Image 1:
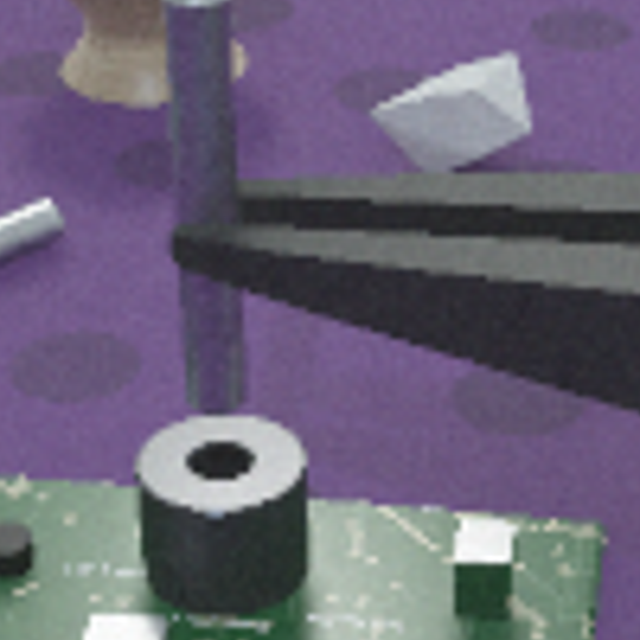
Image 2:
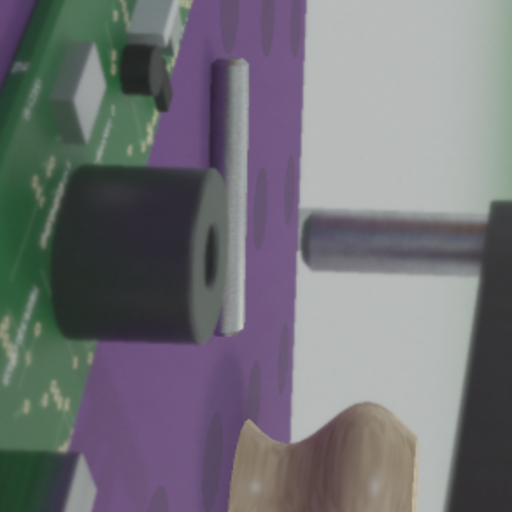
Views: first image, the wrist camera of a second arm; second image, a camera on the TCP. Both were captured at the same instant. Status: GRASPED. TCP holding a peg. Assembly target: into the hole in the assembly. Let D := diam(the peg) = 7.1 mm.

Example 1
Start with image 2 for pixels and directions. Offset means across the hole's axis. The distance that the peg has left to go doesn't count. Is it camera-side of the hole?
Yes.
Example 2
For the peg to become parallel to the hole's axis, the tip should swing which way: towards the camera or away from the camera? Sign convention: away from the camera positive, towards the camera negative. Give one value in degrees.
0
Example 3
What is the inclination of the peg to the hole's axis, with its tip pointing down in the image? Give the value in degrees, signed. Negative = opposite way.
0
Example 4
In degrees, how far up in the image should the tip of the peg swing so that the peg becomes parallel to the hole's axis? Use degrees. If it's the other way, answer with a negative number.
0
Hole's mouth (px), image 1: (220, 460)
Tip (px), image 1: (217, 404)
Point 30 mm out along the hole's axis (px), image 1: (209, 244)
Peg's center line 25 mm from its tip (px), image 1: (207, 216)
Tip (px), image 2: (303, 240)
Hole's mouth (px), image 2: (211, 255)
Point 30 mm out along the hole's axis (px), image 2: (461, 264)
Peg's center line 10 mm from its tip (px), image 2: (389, 243)
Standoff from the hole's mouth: 12 mm
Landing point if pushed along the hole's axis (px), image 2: (204, 236)
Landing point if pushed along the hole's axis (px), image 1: (221, 485)
